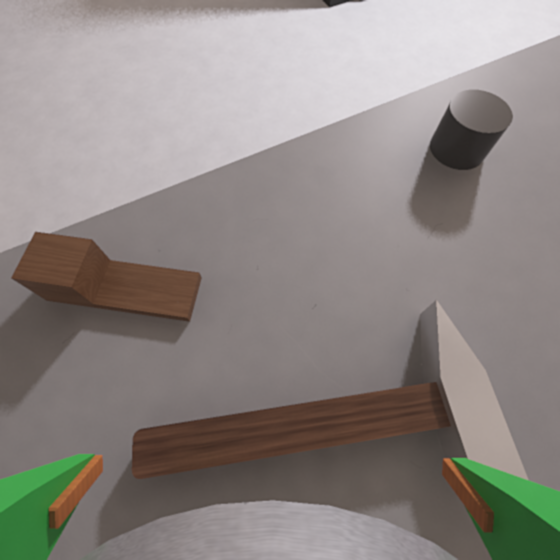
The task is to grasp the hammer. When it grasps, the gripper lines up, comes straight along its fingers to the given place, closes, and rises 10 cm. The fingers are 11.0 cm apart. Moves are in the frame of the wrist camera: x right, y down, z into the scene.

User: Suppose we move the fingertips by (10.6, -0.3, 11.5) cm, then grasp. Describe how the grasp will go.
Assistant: It's held firmly, and lifts cleanly.

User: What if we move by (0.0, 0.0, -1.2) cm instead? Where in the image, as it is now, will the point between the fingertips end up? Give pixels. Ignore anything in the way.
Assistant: (272, 486)

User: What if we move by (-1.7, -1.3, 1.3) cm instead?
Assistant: (228, 408)
